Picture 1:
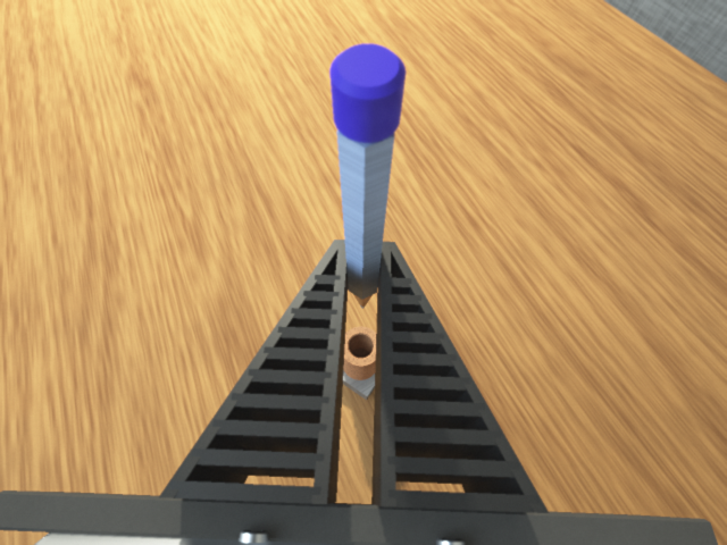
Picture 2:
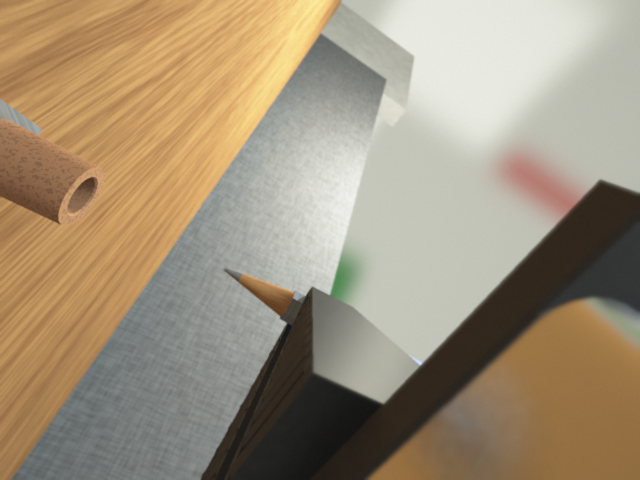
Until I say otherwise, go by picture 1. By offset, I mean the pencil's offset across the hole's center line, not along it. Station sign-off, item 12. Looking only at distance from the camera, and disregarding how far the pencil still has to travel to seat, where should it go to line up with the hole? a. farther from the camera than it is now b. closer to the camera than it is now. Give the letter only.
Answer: a
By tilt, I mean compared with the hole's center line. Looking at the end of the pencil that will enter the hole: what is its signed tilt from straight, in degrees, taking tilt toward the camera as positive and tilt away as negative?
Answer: -7°
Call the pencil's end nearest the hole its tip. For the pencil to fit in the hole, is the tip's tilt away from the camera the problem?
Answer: Yes
